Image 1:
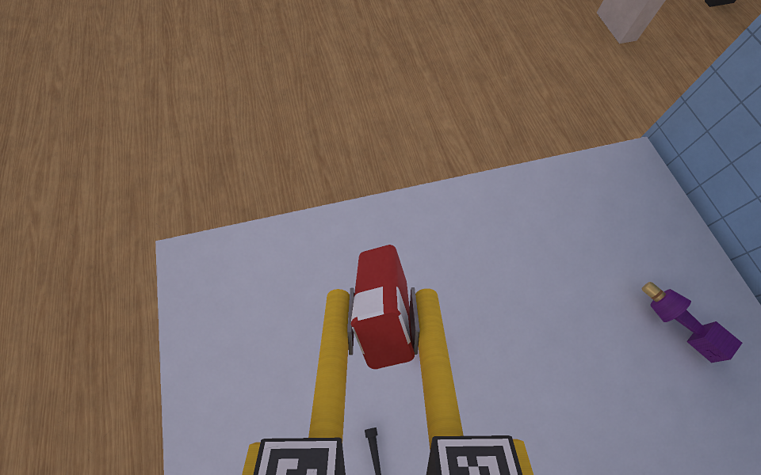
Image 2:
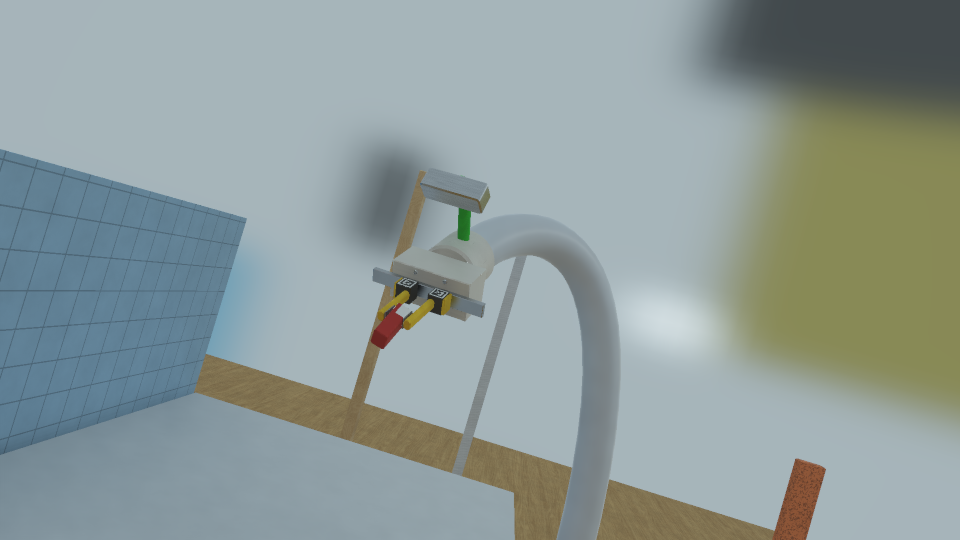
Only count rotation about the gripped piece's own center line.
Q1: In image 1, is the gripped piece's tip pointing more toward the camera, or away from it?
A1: away
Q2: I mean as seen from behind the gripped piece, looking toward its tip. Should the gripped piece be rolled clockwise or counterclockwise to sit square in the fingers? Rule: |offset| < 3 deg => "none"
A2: clockwise
